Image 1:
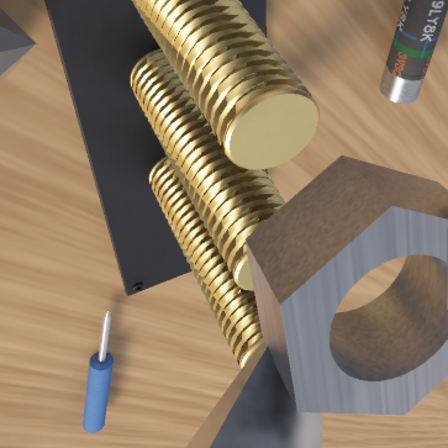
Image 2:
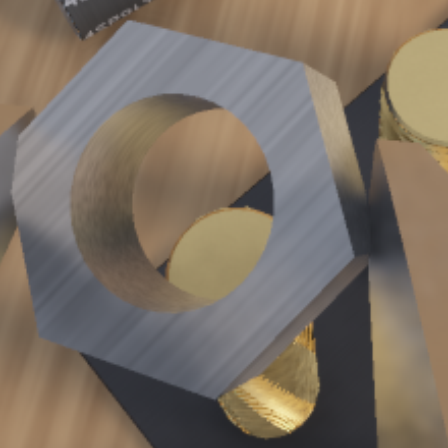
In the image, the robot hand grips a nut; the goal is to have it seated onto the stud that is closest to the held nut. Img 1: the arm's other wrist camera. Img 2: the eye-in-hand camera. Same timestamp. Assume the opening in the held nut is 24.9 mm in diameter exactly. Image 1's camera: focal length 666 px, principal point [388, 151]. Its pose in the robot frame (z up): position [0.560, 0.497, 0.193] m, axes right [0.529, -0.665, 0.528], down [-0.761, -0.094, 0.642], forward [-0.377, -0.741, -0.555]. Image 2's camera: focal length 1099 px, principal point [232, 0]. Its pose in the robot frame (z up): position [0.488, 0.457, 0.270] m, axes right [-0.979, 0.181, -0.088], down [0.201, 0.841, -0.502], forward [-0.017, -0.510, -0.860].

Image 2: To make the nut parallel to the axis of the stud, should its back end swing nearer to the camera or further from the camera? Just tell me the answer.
further

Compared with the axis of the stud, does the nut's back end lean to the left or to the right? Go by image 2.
left

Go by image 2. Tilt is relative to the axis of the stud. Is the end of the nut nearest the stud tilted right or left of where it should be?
right

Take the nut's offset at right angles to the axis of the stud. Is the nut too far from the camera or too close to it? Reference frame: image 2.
Too close to the camera, by 2 mm.

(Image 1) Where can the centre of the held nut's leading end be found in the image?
[351, 257]

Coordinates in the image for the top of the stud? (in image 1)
[275, 133]

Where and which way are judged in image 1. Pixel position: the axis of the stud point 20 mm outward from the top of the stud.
[317, 193]

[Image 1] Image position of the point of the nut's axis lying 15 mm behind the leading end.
[384, 301]

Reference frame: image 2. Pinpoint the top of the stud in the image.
[235, 274]

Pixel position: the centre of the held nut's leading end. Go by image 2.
[220, 202]

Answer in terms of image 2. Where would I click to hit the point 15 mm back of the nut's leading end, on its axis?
[184, 201]

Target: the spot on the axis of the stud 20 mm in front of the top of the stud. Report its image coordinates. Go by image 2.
[223, 234]

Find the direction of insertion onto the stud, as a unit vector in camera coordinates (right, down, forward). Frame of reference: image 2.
[0.09, 0.50, 0.86]

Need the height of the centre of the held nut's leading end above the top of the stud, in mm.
37 mm

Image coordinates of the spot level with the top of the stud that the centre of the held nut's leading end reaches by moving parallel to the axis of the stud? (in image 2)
[242, 281]

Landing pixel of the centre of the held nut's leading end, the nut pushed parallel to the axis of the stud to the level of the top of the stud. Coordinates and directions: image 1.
[268, 135]
